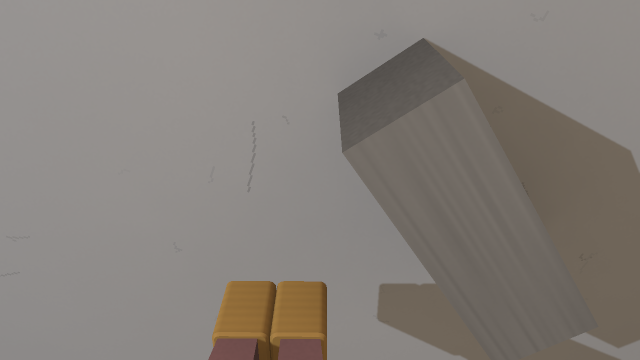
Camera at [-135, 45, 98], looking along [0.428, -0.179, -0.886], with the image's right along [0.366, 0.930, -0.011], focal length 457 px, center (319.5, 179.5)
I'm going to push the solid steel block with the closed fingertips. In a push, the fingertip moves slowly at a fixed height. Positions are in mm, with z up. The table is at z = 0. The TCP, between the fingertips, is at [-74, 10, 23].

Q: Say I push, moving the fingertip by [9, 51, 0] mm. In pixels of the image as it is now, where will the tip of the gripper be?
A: [523, 269]

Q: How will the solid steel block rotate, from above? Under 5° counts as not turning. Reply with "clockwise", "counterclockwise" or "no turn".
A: counterclockwise
